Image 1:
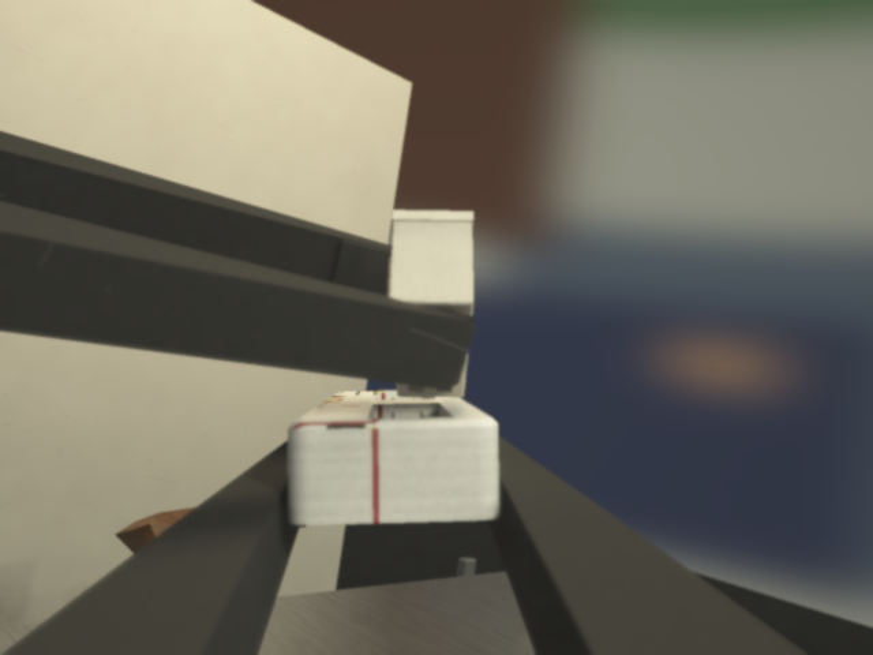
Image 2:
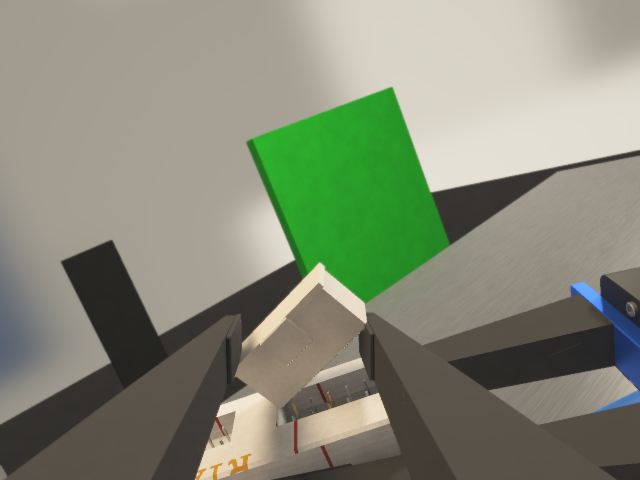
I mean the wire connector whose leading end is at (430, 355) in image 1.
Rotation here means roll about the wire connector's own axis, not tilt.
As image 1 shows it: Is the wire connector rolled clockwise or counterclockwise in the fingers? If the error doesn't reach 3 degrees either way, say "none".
Counterclockwise

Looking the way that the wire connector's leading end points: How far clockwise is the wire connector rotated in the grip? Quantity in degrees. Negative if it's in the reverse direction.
5
